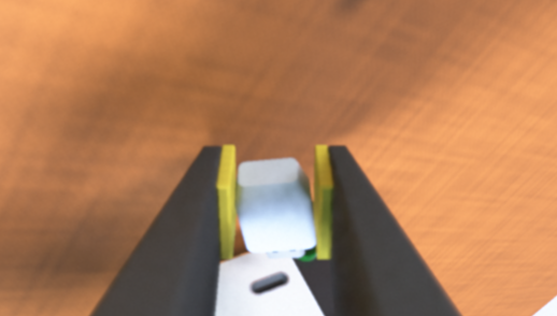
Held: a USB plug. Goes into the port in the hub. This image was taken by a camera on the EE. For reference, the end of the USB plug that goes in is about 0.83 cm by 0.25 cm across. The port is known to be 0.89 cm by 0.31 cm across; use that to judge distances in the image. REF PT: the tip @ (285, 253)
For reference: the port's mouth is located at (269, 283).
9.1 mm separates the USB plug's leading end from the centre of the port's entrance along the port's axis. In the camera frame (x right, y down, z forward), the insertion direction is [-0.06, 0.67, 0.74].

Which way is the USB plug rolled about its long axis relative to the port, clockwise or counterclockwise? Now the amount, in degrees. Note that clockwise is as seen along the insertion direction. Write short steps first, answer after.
Across its tip, its midline runs from (267, 255) to (304, 252)
Matched to the port, that would run from (268, 261) to (302, 245)
So it's rolled about 25° clockwise
Answer: 25 degrees clockwise
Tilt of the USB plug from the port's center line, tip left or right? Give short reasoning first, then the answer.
Tip at (285, 253)
20 mm back along its center line: (273, 198)
If it were straight, that would be at (294, 198)
The difference has a component of 20.7 px left
At about 5.14 px/mm, that's 20.7 / 5.14 = 4.0 mm
Its tail end leans asin(4.0 / 20) = 12° that way, so its tip points right
Answer: Right
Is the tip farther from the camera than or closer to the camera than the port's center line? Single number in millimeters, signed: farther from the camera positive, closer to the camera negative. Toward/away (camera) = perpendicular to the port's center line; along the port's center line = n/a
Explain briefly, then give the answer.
Tip at (285, 253), port at (269, 283)
Gap along the axis ≈ 9.1 mm
Pushed straight in, it lands at (282, 275)
Its miss has a component of 10.0 px farther from the camera
Scale that way ≈ 3.89 px/mm
Offset = 10.0 / 3.89 = 2.6 mm
Answer: 2.6
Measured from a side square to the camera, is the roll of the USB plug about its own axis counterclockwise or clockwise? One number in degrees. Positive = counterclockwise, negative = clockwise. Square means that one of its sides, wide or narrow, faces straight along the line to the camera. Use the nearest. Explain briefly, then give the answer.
Across its tip, its midline runs from (267, 255) to (304, 252)
Square to the camera, that would run from (267, 257) to (304, 249)
So it's rolled about 10° clockwise
Answer: -10
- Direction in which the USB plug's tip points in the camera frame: [0.15, 0.66, 0.73]
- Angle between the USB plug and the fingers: 69 degrees
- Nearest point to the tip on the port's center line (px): (272, 262)
